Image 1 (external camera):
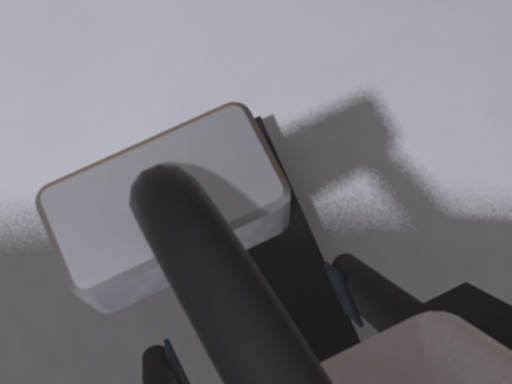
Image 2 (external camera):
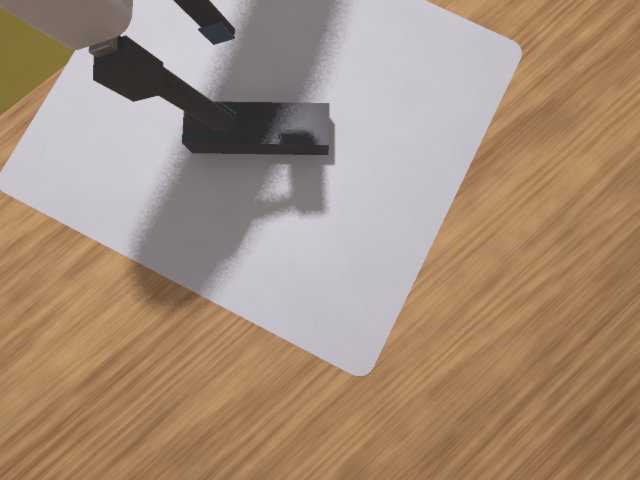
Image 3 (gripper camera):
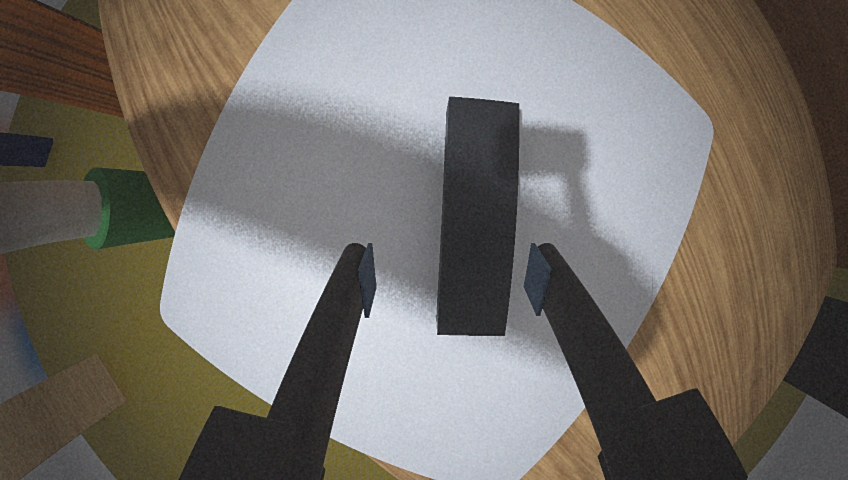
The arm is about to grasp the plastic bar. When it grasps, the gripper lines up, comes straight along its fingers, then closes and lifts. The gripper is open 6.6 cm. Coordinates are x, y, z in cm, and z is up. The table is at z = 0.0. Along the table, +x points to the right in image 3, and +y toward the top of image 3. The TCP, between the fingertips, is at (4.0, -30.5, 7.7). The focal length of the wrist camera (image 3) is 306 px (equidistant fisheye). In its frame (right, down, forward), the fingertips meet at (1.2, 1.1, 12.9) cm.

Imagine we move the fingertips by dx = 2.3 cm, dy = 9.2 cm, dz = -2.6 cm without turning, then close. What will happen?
The fingers miss it, and close on air.

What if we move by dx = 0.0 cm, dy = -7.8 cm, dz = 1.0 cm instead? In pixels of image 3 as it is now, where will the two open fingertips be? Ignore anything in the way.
(379, 426) and (515, 423)
